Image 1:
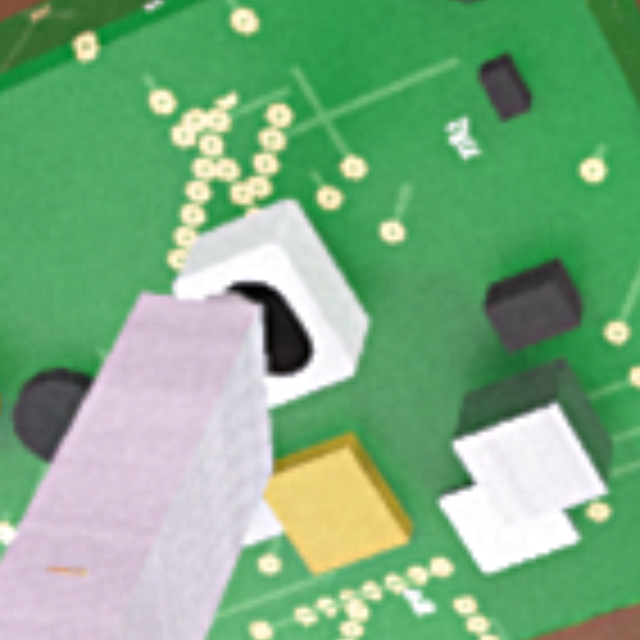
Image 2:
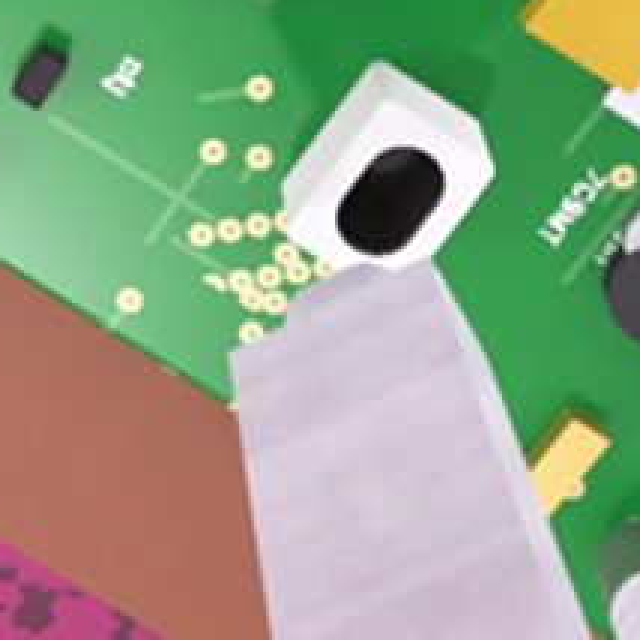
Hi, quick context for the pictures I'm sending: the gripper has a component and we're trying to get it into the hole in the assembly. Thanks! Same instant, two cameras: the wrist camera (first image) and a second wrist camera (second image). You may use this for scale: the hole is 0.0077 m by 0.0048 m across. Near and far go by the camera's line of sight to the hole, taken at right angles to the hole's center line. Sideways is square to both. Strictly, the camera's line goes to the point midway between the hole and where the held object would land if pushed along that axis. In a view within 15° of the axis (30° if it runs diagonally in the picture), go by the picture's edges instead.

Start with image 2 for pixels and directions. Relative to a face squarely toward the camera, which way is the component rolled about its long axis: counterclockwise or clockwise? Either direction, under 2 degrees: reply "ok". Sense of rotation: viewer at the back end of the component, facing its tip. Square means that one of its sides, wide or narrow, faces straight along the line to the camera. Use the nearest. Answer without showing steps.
Counterclockwise
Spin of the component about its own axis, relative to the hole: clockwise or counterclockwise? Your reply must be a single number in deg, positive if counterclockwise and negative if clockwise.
-28
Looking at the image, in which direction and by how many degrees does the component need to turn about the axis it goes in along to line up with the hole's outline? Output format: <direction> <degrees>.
counterclockwise 28
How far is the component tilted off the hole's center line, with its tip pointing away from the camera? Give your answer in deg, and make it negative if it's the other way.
-2
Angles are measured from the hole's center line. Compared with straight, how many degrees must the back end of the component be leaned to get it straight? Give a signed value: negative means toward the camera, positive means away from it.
-2°
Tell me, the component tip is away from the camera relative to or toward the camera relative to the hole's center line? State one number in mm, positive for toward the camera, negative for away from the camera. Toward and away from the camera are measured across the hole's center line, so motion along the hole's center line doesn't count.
-1.8
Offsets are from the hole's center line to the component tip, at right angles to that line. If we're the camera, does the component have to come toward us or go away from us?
toward us
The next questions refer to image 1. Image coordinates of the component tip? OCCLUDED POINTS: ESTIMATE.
(230, 336)
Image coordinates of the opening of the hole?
(265, 329)
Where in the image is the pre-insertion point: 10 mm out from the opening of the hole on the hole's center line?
(236, 408)
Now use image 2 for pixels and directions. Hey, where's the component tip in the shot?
(343, 303)
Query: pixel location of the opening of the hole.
(390, 202)
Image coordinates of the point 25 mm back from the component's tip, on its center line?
(420, 592)
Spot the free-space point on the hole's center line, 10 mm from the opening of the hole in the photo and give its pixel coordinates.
(408, 282)
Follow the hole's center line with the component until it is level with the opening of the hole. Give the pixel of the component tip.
(333, 237)
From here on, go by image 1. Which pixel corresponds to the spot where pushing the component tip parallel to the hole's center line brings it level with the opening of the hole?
(254, 274)
